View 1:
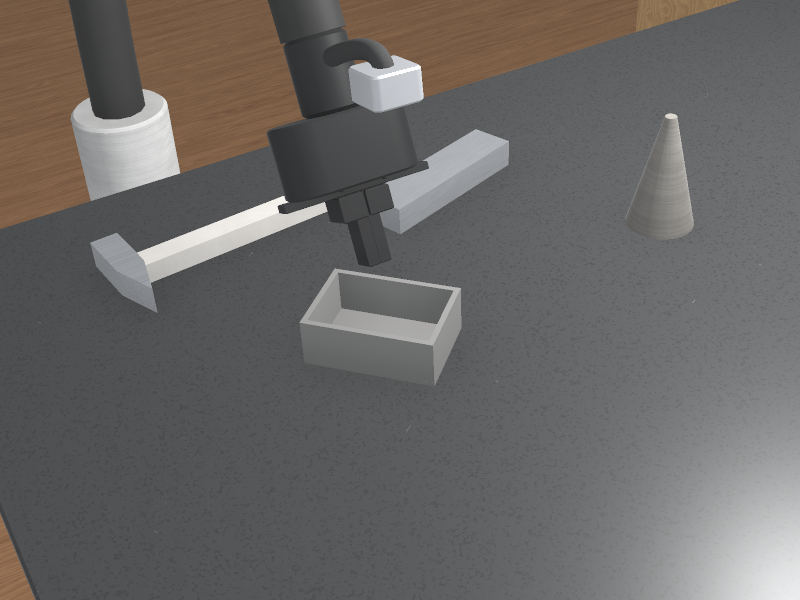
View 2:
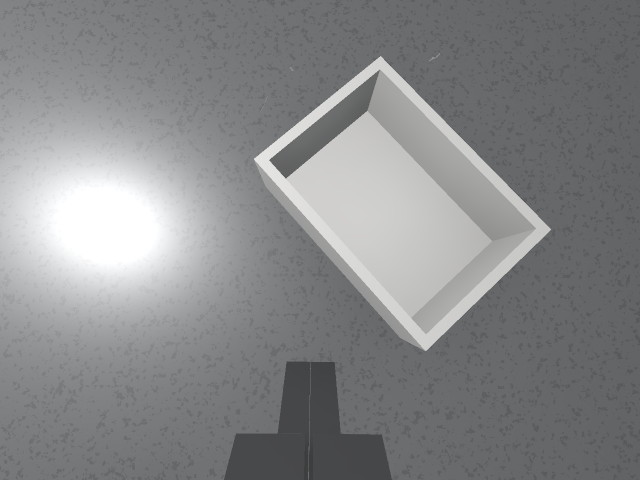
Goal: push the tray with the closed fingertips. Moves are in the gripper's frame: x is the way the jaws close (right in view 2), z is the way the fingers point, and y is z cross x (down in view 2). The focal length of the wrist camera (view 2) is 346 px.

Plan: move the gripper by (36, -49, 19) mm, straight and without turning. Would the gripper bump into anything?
Yes.

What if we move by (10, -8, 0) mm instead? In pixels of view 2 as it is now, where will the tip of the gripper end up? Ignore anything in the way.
(336, 367)
